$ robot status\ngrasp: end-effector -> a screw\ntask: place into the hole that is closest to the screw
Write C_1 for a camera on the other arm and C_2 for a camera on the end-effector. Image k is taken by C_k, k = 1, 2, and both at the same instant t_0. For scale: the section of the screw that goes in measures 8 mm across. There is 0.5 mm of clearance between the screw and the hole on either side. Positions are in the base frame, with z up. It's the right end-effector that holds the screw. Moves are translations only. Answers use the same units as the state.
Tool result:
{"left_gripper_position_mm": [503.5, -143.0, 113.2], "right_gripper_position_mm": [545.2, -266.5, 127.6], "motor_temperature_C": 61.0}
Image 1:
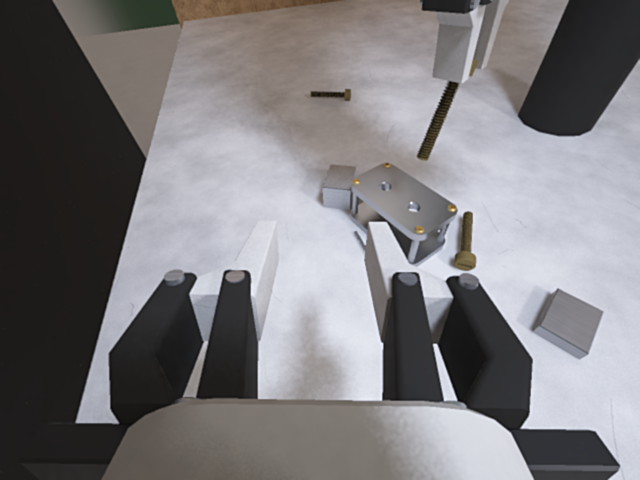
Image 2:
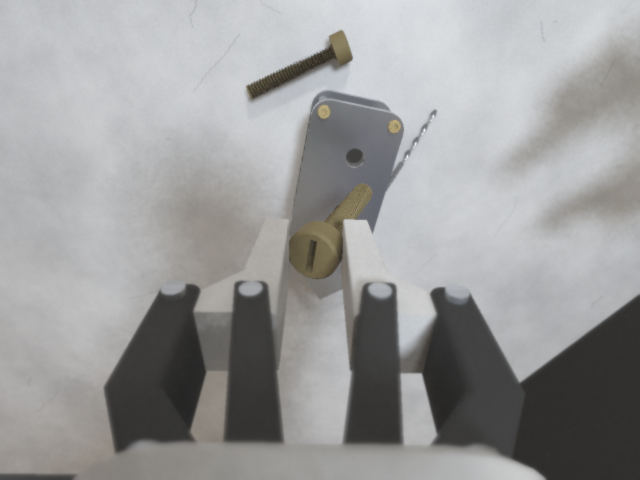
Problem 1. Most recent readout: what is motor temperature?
61.0 C
